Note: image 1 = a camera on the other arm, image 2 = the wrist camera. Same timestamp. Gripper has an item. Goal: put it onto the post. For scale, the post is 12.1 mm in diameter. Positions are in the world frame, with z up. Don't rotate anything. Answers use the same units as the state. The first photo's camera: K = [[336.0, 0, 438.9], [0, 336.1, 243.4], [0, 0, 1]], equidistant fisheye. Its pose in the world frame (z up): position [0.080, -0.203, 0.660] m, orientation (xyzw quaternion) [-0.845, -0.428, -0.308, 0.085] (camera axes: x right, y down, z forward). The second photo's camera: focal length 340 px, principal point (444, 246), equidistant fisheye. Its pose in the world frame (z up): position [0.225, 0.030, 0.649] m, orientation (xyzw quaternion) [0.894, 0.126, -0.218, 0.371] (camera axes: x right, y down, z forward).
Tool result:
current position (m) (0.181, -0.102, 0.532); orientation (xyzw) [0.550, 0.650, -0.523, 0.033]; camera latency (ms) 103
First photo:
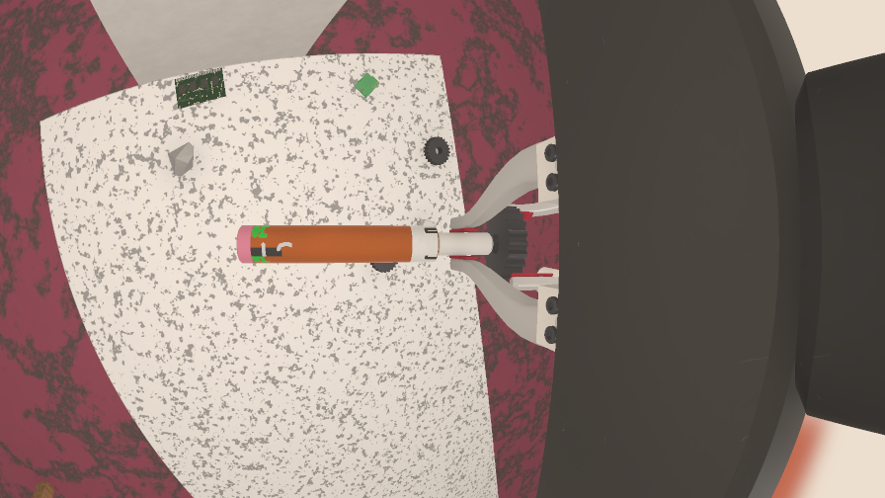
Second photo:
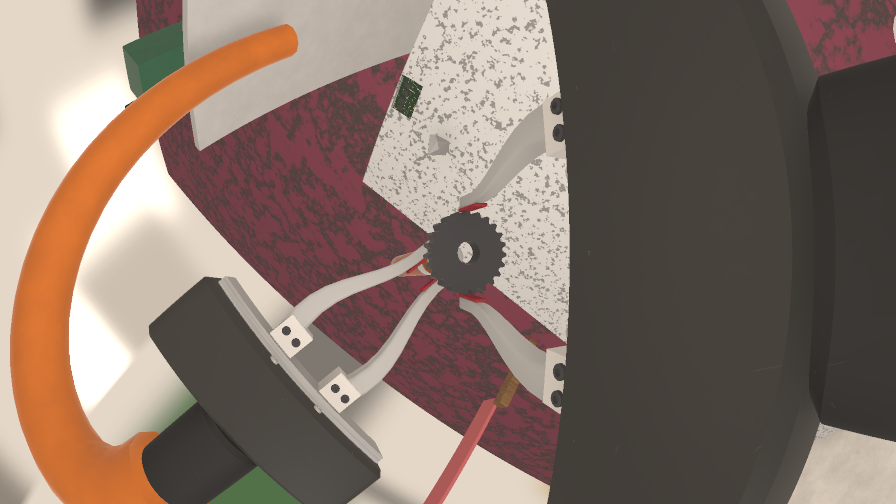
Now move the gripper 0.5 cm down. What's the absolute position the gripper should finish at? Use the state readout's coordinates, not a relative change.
(0.181, -0.102, 0.527)
